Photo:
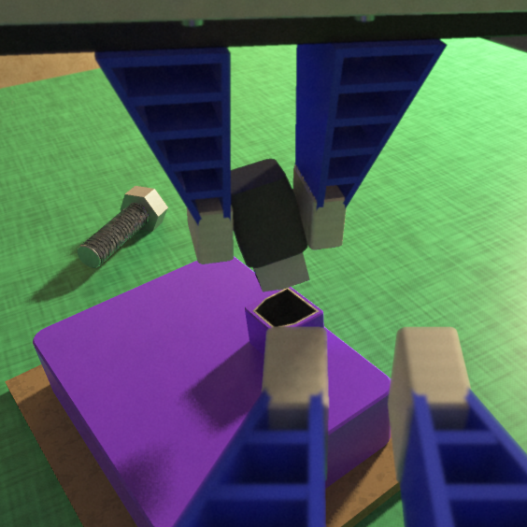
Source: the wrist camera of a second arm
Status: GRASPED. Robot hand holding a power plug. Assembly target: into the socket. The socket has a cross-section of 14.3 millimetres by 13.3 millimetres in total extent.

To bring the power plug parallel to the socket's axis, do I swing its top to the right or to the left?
right

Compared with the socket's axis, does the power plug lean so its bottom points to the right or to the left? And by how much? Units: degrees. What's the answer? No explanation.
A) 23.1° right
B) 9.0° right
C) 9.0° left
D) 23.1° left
B

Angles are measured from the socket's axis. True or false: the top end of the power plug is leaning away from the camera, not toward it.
True

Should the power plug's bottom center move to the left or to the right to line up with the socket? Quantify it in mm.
0.3 mm left

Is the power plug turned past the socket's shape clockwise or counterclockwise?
clockwise

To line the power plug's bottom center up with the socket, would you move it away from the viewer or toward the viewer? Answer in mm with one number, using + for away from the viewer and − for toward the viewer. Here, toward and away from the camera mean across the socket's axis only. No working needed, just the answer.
+2.4

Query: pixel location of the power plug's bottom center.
[281, 276]

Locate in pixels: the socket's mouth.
[283, 309]

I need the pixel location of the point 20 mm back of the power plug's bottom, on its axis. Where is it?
[262, 212]

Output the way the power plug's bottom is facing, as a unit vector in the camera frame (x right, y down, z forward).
[0.21, 0.81, 0.54]

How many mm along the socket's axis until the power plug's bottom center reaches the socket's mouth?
13.8 mm

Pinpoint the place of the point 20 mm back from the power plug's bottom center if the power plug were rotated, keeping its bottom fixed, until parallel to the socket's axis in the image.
[275, 213]

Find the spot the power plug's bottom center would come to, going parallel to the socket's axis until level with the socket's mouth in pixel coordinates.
[285, 314]

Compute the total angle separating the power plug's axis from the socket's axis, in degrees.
9.7

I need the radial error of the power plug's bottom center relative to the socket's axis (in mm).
2.4
